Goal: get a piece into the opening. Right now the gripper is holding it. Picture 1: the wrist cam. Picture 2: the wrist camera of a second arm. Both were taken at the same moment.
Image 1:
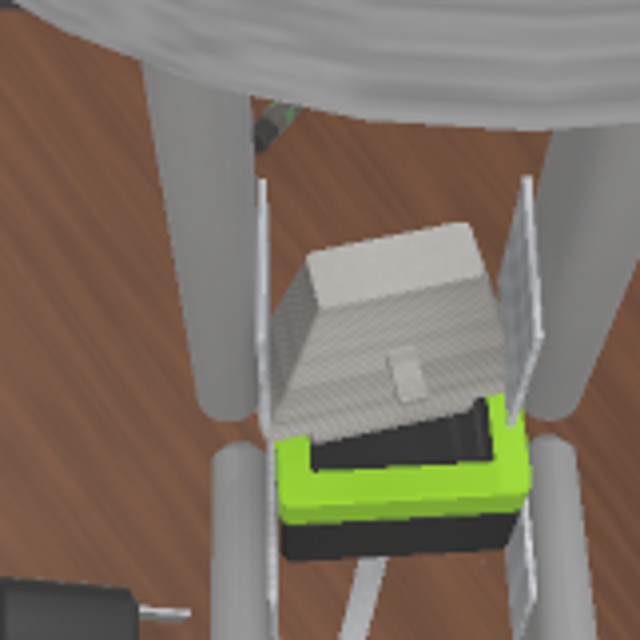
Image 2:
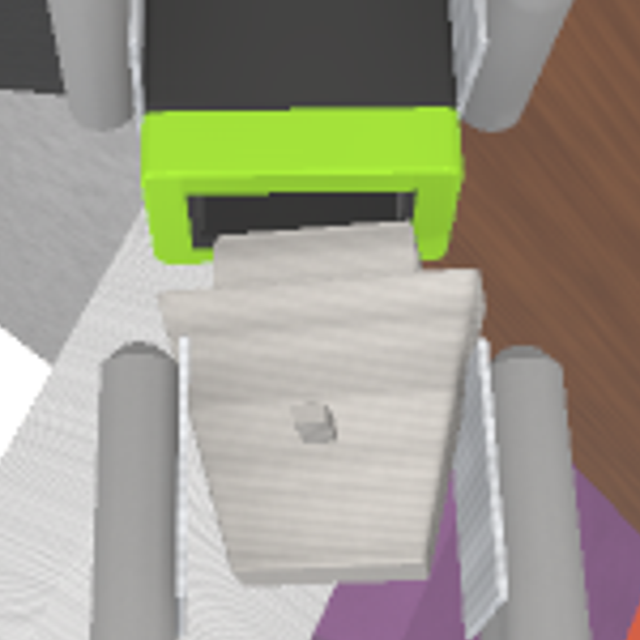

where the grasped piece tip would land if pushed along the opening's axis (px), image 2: (319, 232)
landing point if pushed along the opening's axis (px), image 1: (380, 396)
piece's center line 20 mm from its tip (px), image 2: (326, 439)
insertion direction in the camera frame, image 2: [0.00, -0.88, 0.48]
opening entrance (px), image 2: (300, 221)

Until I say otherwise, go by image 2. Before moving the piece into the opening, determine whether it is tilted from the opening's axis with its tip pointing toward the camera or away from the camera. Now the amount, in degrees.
0.0 deg

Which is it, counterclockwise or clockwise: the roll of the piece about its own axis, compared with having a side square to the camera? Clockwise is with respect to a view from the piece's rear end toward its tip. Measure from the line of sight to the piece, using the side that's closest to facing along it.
counterclockwise

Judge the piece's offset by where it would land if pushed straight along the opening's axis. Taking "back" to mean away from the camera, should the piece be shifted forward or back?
forward

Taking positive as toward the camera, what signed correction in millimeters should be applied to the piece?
+3.0 mm
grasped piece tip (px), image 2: (320, 248)
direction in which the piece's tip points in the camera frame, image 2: [0.00, -0.88, 0.48]

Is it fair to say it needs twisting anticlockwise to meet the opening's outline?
No
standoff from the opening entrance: 1.8 mm
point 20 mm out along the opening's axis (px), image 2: (305, 412)
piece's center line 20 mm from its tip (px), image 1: (389, 319)
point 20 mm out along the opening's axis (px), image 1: (408, 348)
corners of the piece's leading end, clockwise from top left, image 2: (219, 235), (408, 220), (417, 260), (238, 274)
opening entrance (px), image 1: (398, 416)
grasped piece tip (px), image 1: (381, 390)

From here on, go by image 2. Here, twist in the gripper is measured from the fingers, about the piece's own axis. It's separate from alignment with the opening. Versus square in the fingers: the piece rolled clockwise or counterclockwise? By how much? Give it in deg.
12.7 deg counterclockwise
